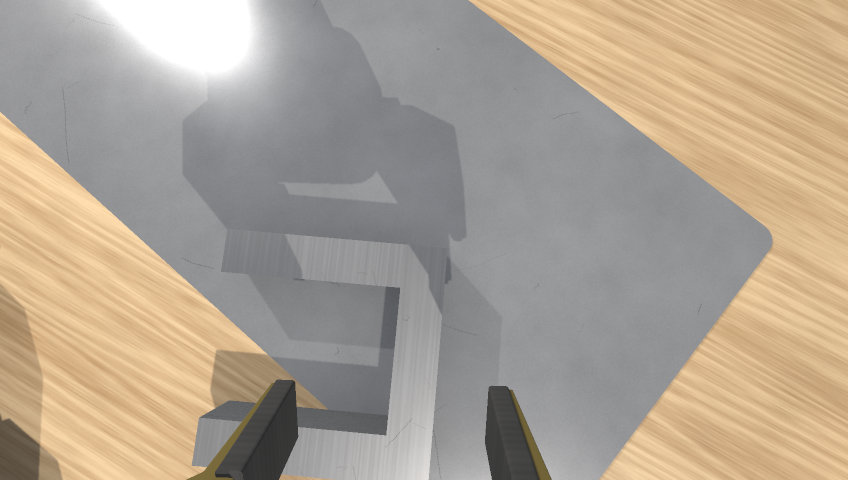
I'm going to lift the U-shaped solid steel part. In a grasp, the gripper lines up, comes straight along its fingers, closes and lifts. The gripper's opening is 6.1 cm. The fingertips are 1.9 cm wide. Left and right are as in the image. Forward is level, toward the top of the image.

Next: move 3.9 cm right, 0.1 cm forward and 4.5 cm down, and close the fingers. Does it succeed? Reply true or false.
false
